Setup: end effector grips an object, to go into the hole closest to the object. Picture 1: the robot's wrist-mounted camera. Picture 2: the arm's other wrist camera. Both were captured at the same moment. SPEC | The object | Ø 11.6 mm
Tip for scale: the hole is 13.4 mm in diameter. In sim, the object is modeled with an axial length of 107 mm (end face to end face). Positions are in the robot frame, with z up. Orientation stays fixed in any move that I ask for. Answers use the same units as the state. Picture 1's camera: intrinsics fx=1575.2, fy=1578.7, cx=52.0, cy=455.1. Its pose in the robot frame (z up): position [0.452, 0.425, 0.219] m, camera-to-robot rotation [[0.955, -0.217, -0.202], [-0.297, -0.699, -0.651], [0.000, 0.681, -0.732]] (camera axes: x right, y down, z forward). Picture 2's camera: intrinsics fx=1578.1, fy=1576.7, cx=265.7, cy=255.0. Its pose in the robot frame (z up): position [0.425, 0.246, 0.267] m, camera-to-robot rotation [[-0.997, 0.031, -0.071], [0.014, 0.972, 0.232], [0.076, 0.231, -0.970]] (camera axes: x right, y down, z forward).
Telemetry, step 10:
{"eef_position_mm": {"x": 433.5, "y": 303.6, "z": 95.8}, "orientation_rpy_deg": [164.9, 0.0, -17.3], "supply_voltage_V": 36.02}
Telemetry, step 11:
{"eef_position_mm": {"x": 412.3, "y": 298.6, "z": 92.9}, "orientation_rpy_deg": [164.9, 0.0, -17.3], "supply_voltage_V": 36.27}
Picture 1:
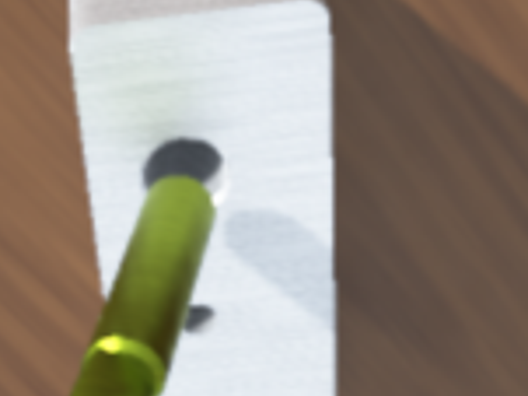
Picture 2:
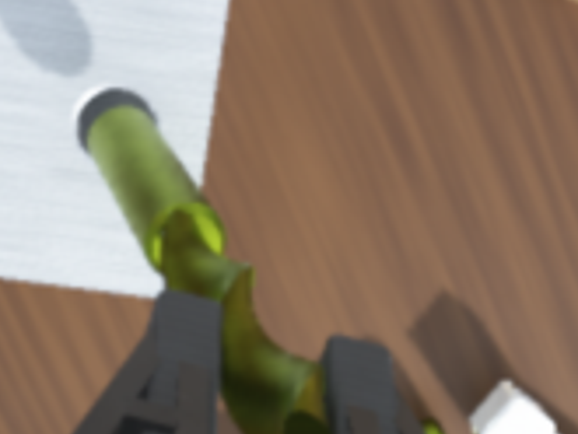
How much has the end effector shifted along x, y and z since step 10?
{"x": -21.2, "y": -5.0, "z": -2.9}
